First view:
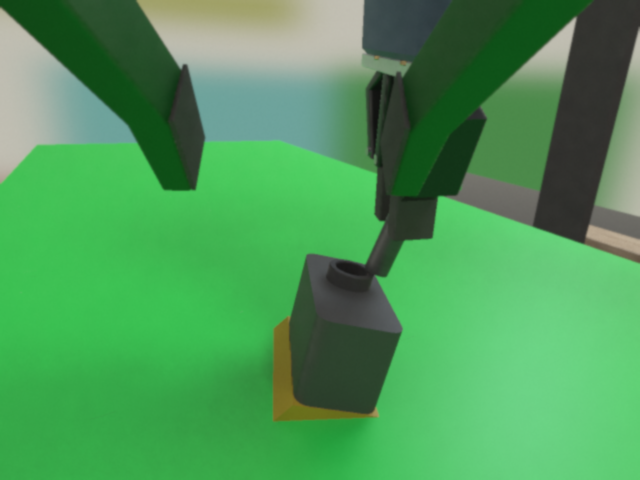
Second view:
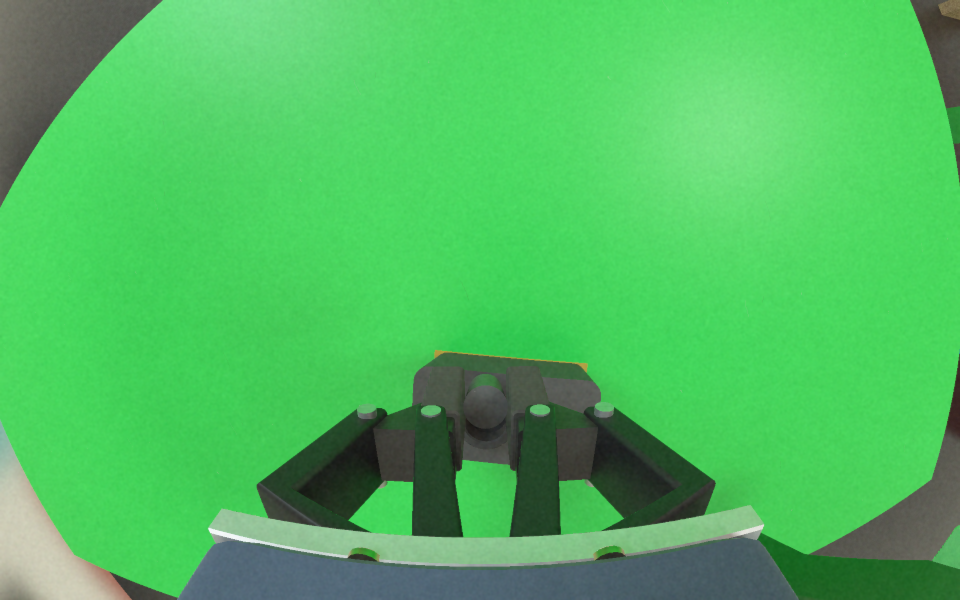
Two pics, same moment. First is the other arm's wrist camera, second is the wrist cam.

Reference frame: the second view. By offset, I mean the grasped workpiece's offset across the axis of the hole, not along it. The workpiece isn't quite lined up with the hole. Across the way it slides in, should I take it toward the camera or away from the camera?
away
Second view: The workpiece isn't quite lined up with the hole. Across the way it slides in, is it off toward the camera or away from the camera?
toward
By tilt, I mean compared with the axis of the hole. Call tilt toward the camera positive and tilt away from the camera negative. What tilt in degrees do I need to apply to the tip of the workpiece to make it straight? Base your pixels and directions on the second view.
+7.0°
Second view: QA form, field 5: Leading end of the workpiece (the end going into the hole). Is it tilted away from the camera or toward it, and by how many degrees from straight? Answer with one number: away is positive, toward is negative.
7.0°
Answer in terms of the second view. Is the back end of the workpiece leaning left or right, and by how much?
Right, 3.0°
